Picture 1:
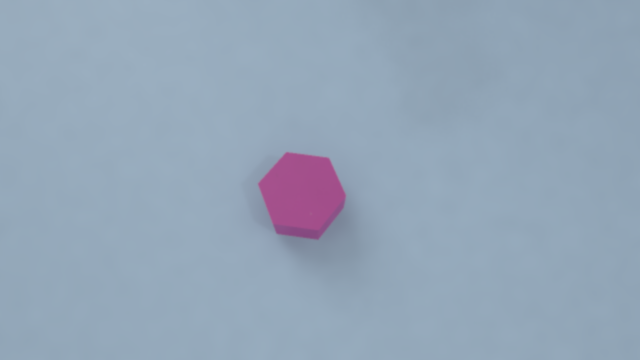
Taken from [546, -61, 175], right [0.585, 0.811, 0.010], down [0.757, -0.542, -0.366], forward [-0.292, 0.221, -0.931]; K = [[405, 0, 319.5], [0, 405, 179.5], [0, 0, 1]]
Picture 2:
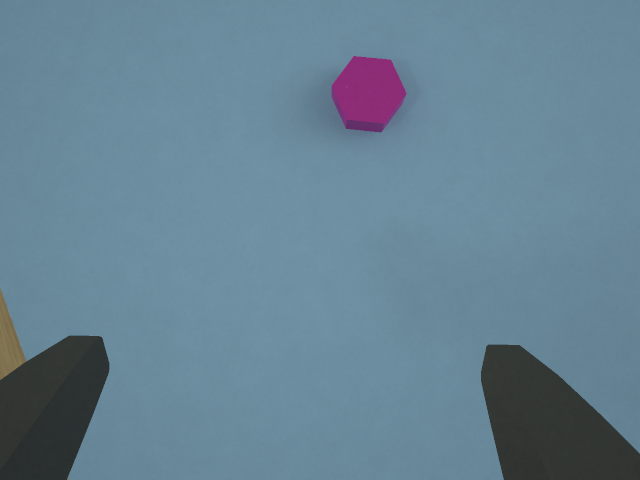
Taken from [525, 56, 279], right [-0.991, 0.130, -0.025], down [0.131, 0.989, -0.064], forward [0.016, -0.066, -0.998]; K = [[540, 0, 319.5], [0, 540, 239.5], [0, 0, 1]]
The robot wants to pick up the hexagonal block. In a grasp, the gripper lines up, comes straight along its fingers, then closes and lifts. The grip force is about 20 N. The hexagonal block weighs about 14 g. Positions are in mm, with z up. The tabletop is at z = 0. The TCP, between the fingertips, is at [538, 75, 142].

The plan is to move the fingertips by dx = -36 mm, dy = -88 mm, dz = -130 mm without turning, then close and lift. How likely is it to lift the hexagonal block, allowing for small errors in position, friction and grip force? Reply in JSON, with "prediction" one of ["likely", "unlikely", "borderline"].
{"prediction": "unlikely"}
